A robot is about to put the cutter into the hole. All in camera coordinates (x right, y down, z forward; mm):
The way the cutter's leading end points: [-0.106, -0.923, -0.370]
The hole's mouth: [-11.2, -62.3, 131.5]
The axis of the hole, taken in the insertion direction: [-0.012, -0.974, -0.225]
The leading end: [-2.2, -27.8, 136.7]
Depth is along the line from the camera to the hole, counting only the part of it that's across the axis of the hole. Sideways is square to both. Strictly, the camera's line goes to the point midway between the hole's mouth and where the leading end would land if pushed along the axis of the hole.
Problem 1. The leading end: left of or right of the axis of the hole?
right

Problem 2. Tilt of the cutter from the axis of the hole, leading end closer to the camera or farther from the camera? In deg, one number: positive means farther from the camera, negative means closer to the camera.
-9

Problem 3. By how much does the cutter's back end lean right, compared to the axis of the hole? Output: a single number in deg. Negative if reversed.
6

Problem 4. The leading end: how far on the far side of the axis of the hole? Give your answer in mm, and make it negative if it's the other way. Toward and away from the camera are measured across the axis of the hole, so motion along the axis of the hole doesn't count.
-3.1
